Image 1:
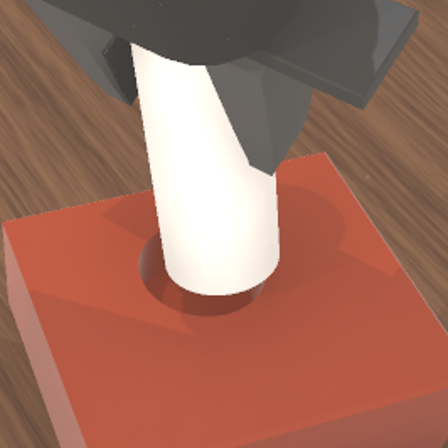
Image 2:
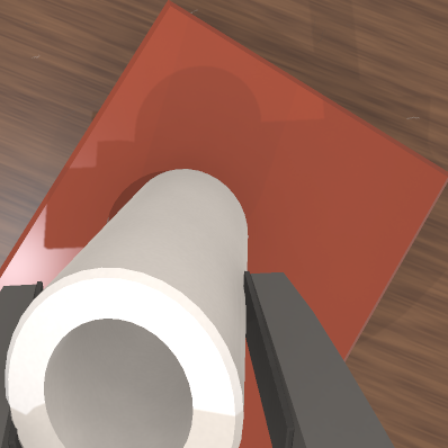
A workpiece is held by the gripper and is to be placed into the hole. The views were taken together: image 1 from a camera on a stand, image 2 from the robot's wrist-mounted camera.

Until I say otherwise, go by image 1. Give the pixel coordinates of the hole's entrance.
[202, 267]
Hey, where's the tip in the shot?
[221, 256]
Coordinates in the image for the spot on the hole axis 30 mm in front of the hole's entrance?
[212, 202]
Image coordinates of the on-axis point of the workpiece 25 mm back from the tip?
[215, 196]
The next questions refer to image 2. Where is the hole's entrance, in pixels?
[171, 237]
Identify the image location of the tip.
[186, 229]
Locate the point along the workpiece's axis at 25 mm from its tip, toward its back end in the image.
[174, 257]
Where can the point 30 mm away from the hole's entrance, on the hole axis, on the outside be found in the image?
[179, 270]
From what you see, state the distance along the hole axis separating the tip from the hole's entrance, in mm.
5.2
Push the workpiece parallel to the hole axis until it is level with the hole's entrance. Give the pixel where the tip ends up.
[184, 225]
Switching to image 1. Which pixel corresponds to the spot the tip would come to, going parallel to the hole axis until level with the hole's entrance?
[220, 267]
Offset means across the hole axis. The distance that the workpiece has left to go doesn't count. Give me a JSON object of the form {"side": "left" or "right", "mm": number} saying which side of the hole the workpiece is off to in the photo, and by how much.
{"side": "right", "mm": 5.8}
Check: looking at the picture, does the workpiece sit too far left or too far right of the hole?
Too far right
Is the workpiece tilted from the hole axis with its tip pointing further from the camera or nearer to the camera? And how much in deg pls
5.3° nearer
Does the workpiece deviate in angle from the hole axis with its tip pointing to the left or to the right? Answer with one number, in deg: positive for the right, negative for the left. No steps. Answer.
11.8
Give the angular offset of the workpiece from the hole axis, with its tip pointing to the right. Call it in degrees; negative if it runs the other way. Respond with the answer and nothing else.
11.8
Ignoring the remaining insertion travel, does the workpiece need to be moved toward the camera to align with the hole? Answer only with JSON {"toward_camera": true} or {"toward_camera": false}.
{"toward_camera": true}
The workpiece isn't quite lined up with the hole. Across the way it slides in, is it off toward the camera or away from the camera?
away
